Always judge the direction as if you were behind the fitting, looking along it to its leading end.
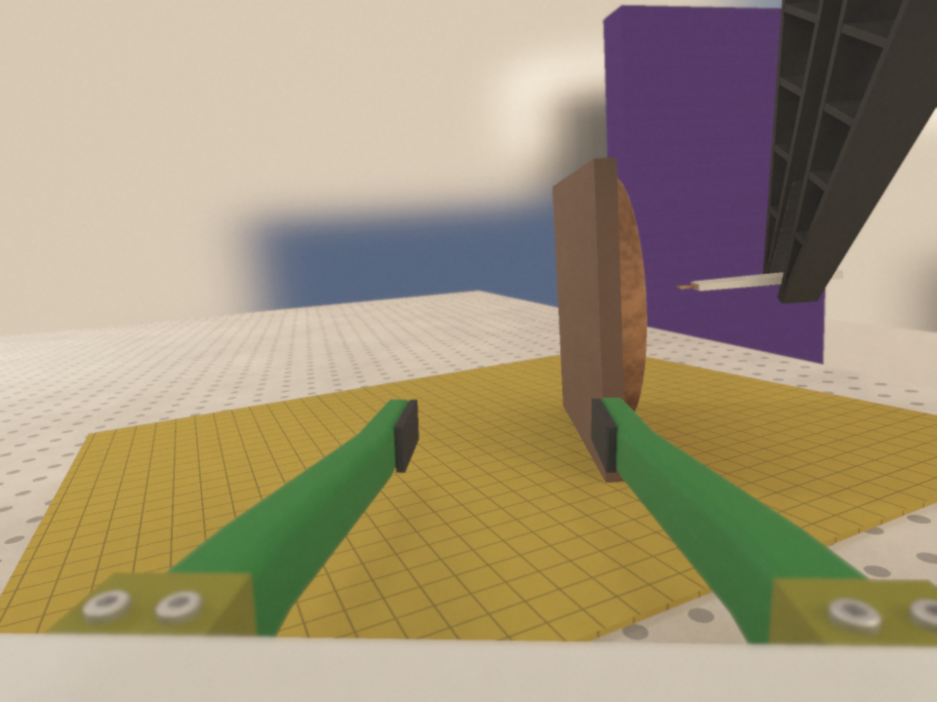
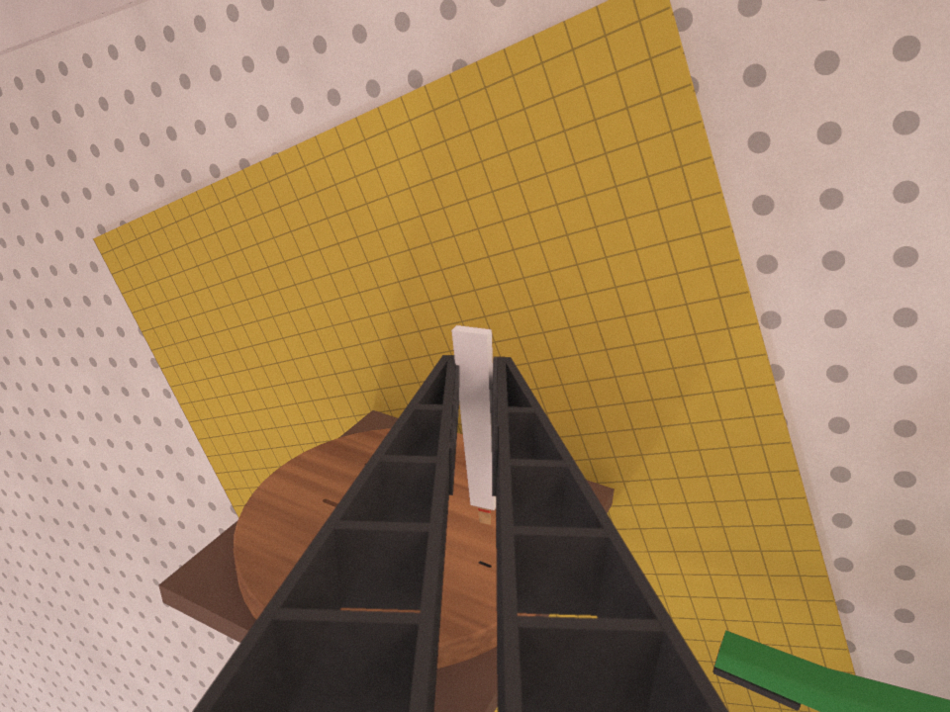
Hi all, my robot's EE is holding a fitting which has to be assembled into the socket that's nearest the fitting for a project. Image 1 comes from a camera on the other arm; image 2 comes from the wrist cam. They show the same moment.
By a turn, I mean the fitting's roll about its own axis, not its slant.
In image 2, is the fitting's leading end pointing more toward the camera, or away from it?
Away

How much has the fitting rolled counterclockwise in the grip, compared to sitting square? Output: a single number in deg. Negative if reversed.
-23
